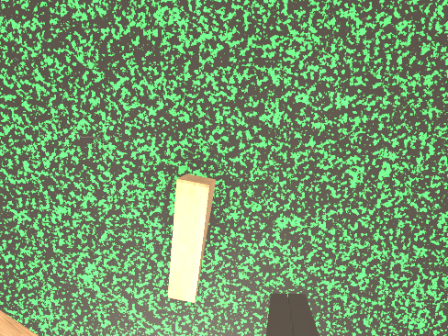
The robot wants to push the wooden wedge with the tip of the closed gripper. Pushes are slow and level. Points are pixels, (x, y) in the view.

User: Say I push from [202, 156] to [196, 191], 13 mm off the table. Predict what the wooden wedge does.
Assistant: It slides along with almost no turn.
